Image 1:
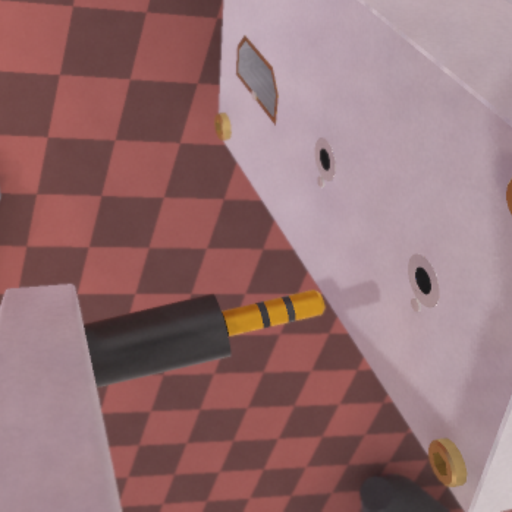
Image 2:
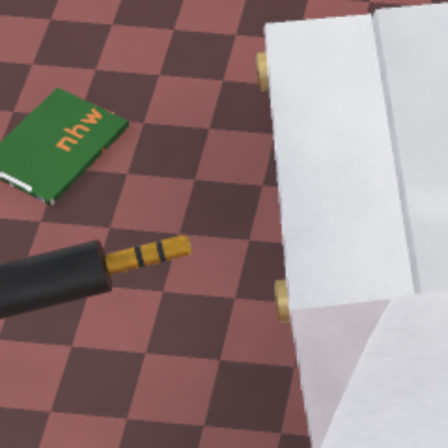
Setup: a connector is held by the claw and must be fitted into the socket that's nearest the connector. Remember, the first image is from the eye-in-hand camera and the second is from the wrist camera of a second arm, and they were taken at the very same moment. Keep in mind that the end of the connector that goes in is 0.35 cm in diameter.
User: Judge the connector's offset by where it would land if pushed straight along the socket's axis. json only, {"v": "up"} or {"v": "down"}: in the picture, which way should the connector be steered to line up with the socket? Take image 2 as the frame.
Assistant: {"v": "down"}
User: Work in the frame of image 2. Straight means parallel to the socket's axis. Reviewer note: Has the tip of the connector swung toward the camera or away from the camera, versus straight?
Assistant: The tip has swung 2° away from the camera.
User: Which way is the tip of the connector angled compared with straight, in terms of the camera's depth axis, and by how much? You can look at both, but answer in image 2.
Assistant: Away from the camera, 2°
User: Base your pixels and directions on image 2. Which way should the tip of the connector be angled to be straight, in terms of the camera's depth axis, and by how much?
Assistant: Toward the camera, 2°
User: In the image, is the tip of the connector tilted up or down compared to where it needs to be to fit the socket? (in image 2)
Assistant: up
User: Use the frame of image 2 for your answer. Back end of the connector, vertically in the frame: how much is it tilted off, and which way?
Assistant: 8°, down
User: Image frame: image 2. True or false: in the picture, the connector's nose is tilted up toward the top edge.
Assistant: True
